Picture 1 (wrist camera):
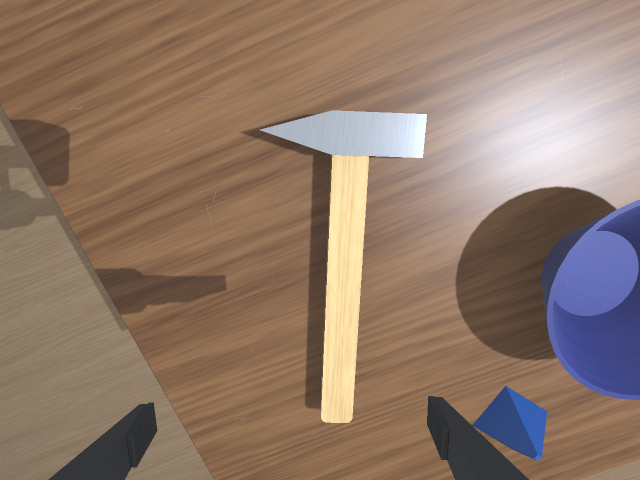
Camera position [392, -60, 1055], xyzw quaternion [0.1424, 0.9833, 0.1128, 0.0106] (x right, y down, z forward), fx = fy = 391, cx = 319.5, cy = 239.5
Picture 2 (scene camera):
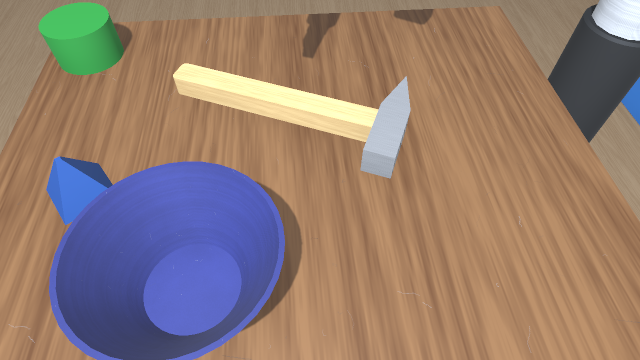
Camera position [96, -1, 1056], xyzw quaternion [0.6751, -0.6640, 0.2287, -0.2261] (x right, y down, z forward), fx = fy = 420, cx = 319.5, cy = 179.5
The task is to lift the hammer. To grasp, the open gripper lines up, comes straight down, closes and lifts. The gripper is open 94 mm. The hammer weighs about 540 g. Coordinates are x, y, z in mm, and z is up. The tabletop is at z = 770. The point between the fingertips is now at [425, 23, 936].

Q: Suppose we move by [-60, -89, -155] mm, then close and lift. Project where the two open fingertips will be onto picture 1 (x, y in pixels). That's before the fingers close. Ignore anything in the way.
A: [282, 130] and [420, 127]

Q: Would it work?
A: No

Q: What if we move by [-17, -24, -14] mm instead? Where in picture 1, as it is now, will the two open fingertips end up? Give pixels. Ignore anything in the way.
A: [190, 323] and [447, 318]

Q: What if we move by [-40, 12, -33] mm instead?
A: [285, 364] and [502, 359]
